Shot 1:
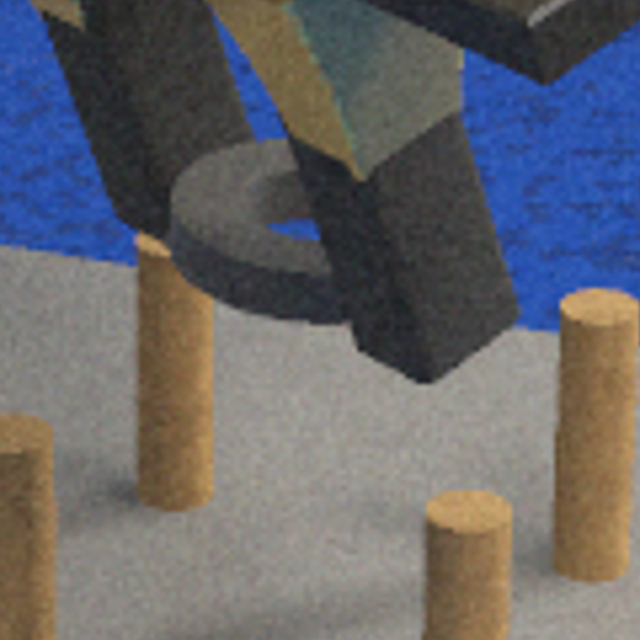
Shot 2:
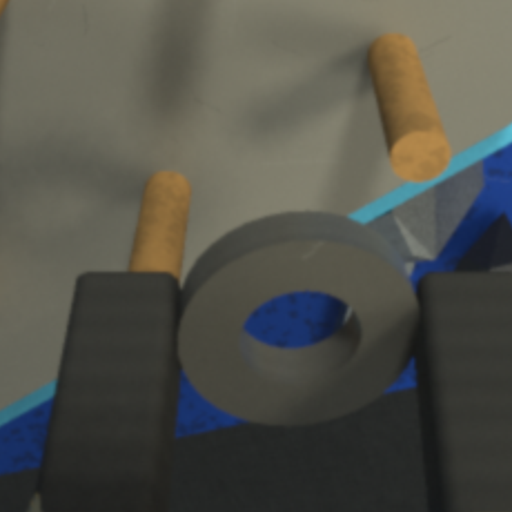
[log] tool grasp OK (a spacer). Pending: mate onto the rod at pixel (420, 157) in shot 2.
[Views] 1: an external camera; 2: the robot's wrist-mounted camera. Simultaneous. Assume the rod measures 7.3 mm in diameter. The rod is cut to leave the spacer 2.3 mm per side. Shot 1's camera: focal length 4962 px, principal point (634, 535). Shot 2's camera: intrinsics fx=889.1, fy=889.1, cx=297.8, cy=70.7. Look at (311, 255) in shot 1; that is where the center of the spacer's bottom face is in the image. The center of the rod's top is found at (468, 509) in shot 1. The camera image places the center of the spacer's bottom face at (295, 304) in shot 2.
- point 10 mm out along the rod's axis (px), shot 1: (471, 403)
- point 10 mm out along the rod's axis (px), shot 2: (434, 207)
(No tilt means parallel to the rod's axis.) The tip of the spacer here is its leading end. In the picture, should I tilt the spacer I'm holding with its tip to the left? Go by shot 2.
No
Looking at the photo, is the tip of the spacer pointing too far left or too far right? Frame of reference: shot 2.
It's pointing too far left.
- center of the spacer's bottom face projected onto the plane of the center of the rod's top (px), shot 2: (290, 194)
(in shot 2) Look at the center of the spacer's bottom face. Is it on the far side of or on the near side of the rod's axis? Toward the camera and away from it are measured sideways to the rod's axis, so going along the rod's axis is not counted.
far side
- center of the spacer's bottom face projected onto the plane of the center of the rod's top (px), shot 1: (308, 456)
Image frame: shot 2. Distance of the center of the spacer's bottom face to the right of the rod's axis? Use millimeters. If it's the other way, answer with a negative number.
-16.0
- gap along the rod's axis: 19.0 mm
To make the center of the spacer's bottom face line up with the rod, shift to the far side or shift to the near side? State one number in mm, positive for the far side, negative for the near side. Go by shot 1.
-8.9
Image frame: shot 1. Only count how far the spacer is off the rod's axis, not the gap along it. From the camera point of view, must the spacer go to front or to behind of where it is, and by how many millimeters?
To front, 8.9 mm
